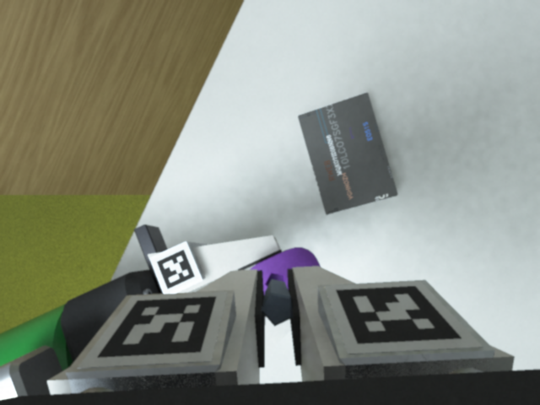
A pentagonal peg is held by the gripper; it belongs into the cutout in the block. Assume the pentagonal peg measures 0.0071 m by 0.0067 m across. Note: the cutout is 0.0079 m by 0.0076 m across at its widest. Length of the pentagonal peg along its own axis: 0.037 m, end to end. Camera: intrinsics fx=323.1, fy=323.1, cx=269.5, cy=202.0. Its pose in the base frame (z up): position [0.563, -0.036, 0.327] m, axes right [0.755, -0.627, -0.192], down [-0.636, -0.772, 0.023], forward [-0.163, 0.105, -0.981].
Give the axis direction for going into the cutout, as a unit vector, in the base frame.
[-0.25, -0.02, -0.97]

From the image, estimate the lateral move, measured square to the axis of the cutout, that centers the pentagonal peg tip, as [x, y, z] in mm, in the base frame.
[0.0, 0.2, 0.0]

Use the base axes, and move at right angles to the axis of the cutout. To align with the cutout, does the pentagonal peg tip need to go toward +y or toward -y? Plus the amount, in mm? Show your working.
Move to the right ≈ -0.1 mm, along [0.76, -0.63, -0.18]
Move toward the bottom of the picture ≈ -0.2 mm, along [-0.60, -0.78, 0.17]
y: -0.1 × -0.63 + -0.2 × -0.78 = 0.2 mm
=> +y, 0.2 mm
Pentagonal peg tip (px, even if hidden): x=276, y=289
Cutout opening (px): x=275, y=282
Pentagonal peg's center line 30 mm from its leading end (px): x=277, y=304
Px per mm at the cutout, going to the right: 2.5
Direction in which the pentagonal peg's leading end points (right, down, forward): [0.01, 0.15, 0.99]

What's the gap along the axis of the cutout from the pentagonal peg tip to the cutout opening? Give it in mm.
Hard to tell when looking along the axis: probably 20 to 35 mm. A side view would help.
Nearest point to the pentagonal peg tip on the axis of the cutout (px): x=276, y=289
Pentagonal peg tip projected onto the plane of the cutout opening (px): x=276, y=283
